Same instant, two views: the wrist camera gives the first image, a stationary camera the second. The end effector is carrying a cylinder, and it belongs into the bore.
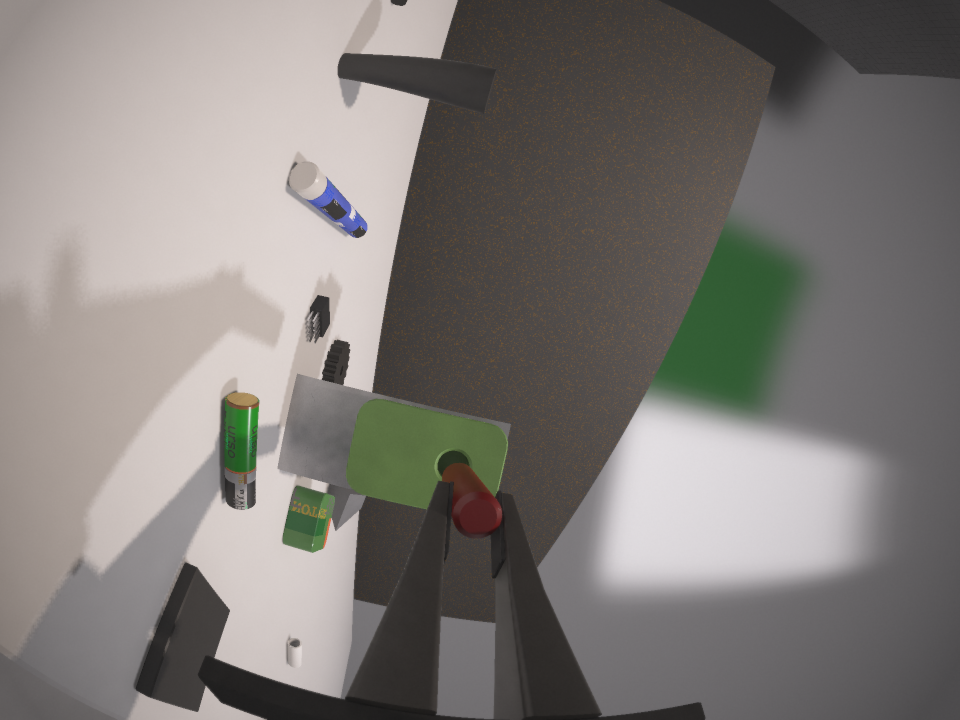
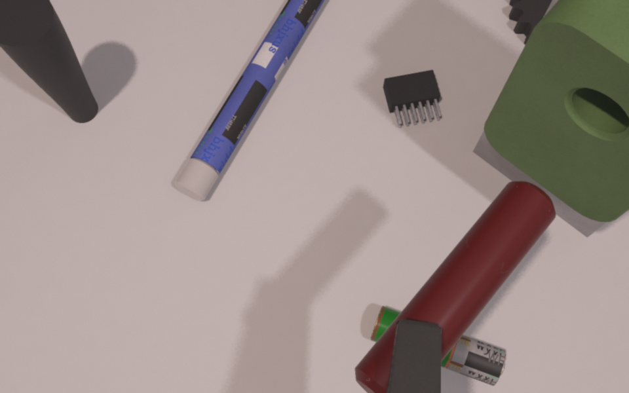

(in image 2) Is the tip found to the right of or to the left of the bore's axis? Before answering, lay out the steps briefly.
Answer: Tip at (534, 196), bore at (596, 114)
Gap along the axis ≈ 31.9 mm
Pushed straight in, it lands at (599, 116)
Its miss has a component of 3.1 px to the right
Scale that way ≈ 3.59 px/mm
Offset = 3.1 / 3.59 = 0.9 mm
=> Right

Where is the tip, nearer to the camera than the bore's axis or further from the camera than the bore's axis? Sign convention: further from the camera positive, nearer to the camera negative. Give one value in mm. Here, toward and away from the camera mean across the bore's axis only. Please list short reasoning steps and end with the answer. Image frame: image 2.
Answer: Tip at (534, 196), bore at (596, 114)
Gap along the axis ≈ 31.9 mm
Pushed straight in, it lands at (599, 116)
Its miss has a component of 0.1 px further from the camera
Scale that way ≈ 1.98 px/mm
Offset = 0.1 / 1.98 = 0.1 mm
=> 0.1
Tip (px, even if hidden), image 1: (458, 478)
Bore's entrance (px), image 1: (453, 466)
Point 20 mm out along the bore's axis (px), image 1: (456, 472)
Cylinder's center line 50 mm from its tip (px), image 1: (470, 502)
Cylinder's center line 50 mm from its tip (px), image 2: (422, 334)
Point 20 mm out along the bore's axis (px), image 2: (556, 163)
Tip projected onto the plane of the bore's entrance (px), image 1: (453, 468)
